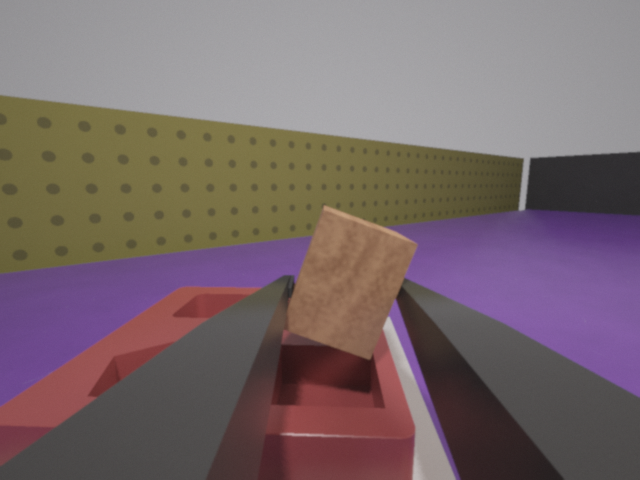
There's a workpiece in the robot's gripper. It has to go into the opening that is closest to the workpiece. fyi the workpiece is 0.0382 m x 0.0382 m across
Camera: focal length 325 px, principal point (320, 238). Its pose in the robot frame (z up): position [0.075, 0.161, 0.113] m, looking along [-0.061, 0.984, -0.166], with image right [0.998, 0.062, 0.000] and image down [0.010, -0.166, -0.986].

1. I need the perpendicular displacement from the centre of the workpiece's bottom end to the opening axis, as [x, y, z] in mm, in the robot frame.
[0.5, -13.5, 0.0]
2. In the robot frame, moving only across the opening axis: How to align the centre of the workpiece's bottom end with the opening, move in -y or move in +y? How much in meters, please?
-y, 0.013 m
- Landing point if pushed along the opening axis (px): (325, 354)
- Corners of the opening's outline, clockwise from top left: (281, 344), (371, 346), (385, 408), (260, 404)
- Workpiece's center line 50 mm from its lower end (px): (364, 222)
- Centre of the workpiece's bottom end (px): (325, 324)
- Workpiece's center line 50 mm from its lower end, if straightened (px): (325, 216)
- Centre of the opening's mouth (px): (324, 371)
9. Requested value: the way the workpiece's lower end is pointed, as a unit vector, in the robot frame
[-0.34, -0.04, -0.94]
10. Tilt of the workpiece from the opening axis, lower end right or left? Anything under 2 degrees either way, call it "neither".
Left
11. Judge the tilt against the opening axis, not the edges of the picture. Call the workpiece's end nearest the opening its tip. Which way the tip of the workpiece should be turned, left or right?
It should be turned to the right.
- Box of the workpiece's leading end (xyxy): [280, 297, 370, 359]
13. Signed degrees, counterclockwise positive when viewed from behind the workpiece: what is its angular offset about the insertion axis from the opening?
+2
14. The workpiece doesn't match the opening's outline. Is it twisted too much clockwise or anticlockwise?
anticlockwise
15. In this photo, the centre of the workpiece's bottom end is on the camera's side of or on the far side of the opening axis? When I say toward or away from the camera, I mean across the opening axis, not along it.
Far side
